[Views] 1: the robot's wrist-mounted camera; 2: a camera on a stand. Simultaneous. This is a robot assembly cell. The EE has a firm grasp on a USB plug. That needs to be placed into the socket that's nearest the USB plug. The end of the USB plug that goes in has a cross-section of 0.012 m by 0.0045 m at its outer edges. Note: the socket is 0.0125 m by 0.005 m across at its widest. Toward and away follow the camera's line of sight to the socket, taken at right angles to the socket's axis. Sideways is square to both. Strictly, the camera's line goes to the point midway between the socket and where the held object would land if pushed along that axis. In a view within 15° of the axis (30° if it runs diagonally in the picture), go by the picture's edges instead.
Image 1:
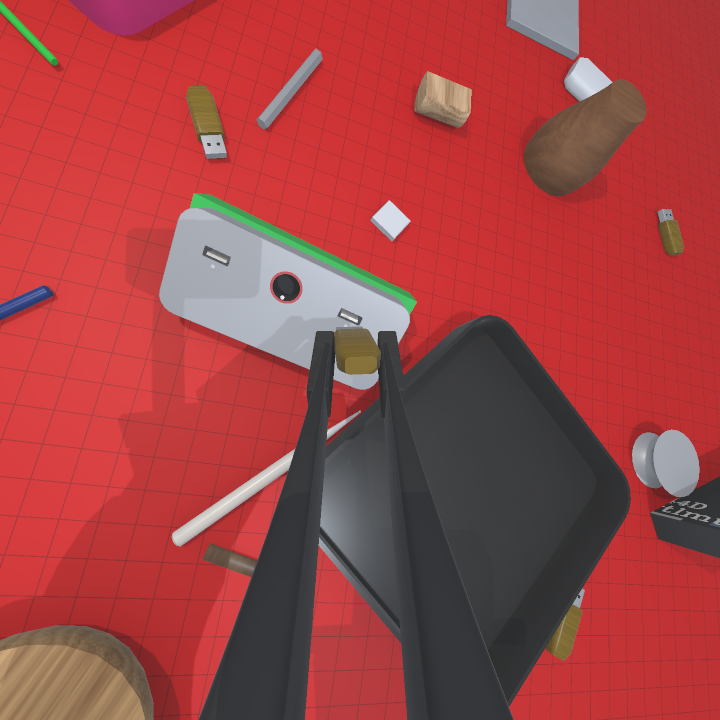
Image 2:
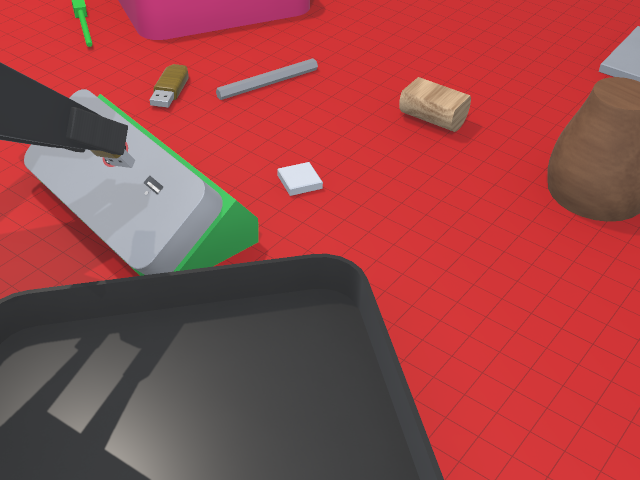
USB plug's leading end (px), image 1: x=349, y=331
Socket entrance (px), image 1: x=350, y=316
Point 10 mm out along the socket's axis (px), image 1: x=350, y=322
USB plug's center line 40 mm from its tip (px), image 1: x=359, y=361
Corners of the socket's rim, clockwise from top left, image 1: x=341, y=307, x=363, y=317, x=358, y=325, x=337, y=316
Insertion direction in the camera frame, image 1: [-0.04, -0.40, 0.92]
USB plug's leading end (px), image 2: x=123, y=162
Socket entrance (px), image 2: x=153, y=184
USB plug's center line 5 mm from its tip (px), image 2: x=118, y=157
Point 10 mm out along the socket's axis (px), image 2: x=141, y=176
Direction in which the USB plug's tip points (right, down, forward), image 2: [0.33, 0.43, 0.84]
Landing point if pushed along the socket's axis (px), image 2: x=152, y=184
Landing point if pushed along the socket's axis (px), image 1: x=348, y=316
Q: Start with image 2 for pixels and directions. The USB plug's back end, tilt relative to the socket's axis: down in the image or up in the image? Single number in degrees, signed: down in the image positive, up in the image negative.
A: -6
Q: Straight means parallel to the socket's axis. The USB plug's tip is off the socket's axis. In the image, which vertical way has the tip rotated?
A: Down
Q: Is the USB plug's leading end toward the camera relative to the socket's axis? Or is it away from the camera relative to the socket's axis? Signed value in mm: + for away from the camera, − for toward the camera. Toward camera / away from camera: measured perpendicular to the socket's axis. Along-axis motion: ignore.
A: 0.9
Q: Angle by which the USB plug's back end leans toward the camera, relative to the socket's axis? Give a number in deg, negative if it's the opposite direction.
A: 2
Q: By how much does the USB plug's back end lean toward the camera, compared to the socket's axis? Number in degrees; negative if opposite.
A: 2
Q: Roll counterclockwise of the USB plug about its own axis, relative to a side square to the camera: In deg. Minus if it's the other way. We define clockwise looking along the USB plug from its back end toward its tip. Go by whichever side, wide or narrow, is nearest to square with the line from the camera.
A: 29
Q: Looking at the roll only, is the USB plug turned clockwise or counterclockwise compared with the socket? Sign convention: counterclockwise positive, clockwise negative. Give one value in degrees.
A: 26
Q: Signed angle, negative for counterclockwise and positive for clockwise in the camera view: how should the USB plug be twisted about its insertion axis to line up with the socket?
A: 26°
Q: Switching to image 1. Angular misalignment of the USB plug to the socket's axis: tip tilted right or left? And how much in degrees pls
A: Left, 4°
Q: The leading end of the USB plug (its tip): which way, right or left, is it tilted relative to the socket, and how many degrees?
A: Left, 4°
